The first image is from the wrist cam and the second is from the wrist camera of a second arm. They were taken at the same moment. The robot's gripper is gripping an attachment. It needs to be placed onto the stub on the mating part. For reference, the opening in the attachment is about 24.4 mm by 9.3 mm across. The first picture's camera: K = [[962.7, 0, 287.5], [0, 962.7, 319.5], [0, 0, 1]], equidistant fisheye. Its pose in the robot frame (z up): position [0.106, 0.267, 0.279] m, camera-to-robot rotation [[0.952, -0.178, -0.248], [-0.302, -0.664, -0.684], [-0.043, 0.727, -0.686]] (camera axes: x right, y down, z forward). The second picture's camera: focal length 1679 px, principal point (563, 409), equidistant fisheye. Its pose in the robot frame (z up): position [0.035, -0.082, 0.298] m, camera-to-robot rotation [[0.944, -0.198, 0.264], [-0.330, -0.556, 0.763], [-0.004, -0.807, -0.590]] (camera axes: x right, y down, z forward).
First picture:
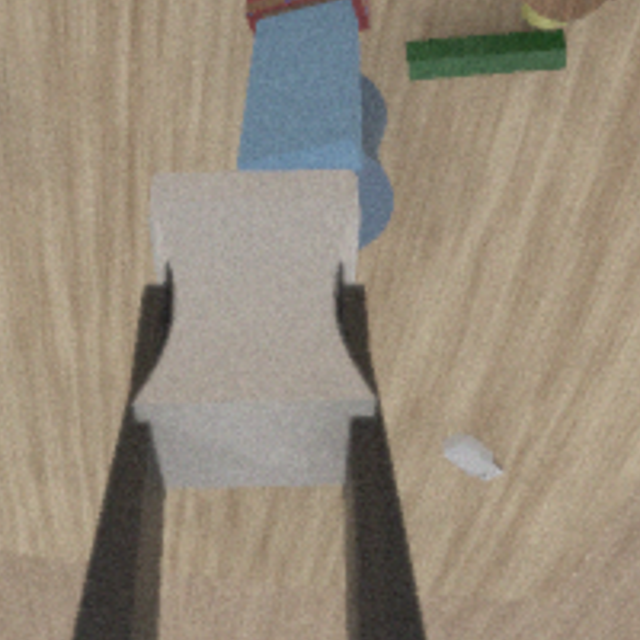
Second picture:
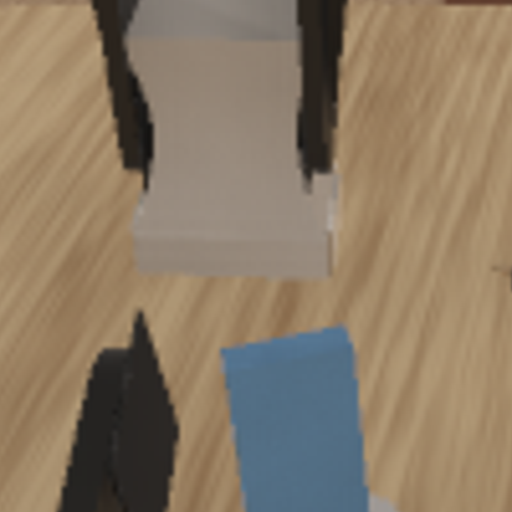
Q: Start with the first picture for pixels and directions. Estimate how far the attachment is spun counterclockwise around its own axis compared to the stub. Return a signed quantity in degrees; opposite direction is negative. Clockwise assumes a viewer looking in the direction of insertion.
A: -18

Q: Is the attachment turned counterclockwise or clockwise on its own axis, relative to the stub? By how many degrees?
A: clockwise, 18°

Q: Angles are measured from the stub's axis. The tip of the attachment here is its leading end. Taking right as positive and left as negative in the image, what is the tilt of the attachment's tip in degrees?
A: -4°

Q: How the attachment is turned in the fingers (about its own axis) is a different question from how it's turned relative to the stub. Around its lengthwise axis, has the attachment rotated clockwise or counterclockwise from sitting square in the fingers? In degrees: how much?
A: 0°

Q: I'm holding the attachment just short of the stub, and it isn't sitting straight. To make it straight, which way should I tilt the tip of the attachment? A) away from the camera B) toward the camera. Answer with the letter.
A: A

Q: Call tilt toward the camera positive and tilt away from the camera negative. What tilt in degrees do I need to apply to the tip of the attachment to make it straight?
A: -5°

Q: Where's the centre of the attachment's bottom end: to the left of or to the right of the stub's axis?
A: left

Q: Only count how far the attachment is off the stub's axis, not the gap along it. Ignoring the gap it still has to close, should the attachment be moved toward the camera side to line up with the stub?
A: No

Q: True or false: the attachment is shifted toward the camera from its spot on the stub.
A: True
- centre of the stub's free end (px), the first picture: (299, 167)
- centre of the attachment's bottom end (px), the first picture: (254, 209)
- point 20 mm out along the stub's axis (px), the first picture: (295, 237)
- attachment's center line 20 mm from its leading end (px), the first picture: (255, 300)
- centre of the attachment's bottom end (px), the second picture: (239, 245)
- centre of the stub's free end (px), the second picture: (287, 348)
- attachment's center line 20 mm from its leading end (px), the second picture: (234, 147)
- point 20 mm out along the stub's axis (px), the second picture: (275, 249)
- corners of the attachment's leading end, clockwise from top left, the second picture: (153, 212), (341, 217), (332, 281), (134, 274)
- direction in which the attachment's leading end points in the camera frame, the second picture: [-0.07, 0.75, 0.66]
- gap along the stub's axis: 18.4 mm
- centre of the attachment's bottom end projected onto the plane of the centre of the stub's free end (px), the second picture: (250, 334)
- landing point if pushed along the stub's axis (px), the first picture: (261, 146)
